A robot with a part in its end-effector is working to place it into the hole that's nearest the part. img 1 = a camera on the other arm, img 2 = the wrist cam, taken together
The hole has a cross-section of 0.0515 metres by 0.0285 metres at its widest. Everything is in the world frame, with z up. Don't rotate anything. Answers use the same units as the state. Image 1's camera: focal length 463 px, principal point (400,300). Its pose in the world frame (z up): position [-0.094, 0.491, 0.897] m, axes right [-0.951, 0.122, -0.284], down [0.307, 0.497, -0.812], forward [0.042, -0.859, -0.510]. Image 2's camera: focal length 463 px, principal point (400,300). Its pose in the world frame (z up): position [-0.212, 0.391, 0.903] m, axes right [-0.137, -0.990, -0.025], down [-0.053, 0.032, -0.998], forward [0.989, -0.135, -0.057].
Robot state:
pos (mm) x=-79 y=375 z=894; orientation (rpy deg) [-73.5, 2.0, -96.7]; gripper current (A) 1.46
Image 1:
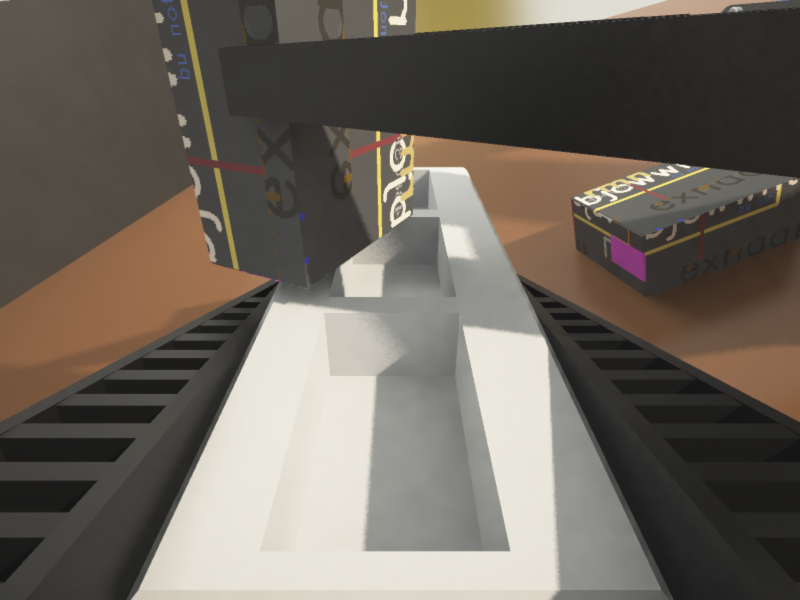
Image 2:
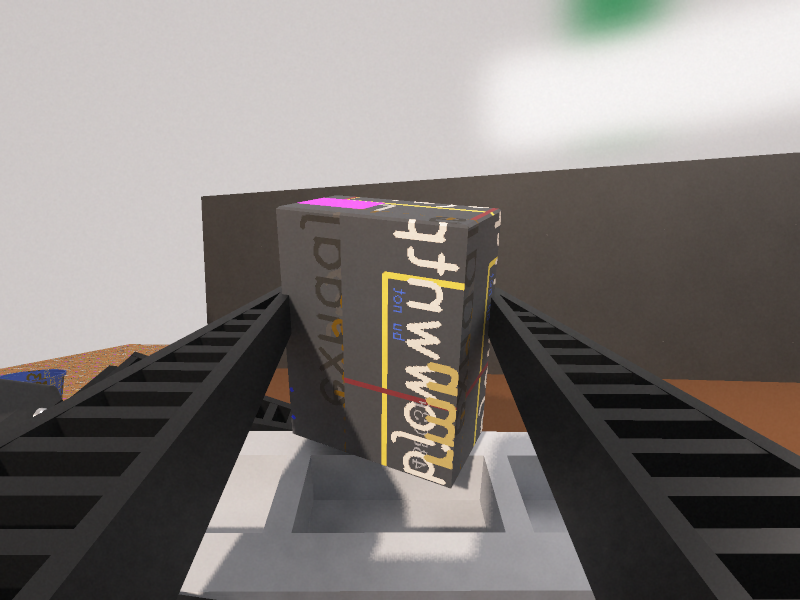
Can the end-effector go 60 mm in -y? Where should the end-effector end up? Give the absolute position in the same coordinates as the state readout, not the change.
x=-79 y=315 z=894

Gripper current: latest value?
1.46 A

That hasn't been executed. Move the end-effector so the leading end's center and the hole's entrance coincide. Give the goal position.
x=-95 y=374 z=884
